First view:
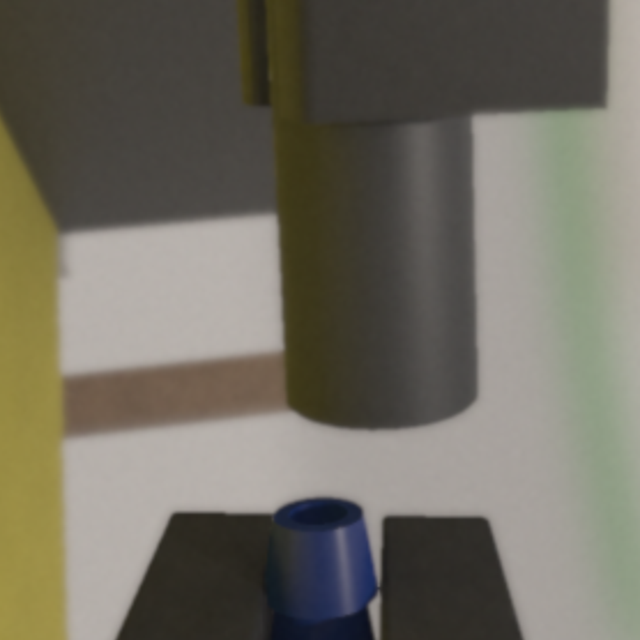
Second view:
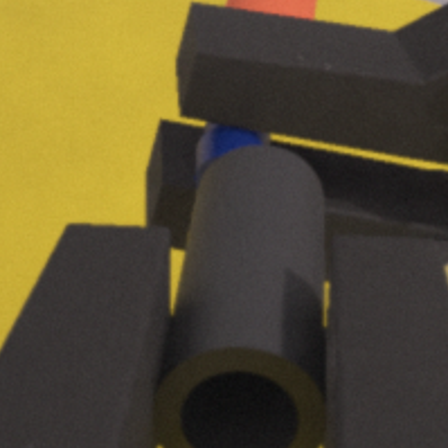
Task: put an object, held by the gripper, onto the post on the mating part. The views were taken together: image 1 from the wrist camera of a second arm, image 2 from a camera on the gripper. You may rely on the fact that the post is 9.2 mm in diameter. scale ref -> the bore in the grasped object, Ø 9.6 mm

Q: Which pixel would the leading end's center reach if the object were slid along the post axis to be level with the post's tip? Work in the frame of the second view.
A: (269, 155)
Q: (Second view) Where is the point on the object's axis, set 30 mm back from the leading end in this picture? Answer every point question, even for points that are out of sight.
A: (241, 399)
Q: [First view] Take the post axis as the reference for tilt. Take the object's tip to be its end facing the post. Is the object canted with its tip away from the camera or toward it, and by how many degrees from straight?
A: Tip away from the camera, 3°
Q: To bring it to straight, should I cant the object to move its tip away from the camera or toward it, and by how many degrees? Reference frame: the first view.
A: Tip toward the camera, 3°
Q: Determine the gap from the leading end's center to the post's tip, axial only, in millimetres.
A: 10.3 mm
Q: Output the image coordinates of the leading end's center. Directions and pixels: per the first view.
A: (382, 397)
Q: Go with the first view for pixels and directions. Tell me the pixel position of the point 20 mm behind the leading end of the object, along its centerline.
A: (372, 124)
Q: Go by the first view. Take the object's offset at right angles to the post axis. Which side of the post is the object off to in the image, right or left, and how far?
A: Right, 5.1 mm
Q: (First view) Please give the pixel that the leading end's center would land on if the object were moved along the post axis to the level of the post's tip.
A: (386, 534)
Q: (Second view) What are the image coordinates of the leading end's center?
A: (260, 200)
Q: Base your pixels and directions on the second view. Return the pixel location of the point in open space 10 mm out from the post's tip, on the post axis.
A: (212, 227)
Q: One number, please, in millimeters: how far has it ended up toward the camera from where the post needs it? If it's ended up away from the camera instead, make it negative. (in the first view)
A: +4.5 mm
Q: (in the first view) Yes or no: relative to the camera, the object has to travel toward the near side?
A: No
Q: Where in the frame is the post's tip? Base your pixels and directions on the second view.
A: (224, 182)
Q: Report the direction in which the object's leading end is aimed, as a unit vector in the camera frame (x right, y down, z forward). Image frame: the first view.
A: [0.04, 0.99, 0.13]
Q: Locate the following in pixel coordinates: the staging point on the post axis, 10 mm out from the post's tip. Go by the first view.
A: (314, 387)
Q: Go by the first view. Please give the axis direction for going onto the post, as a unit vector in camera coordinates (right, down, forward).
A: [0.03, 1.00, 0.08]
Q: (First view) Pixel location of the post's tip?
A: (318, 513)
